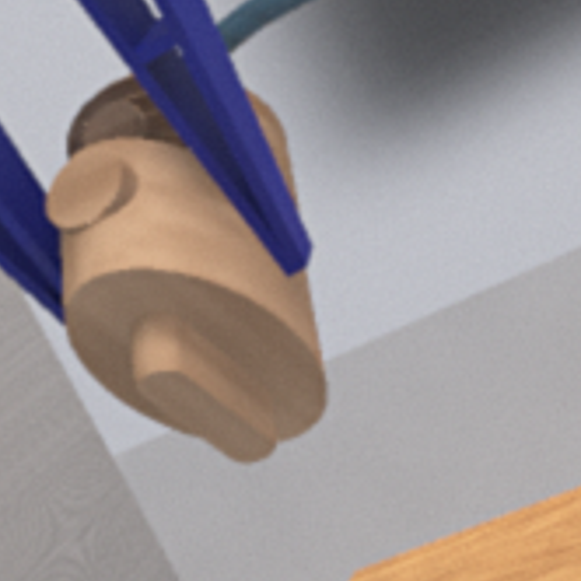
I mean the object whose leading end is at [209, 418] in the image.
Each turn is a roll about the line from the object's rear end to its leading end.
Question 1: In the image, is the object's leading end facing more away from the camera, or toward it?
Toward
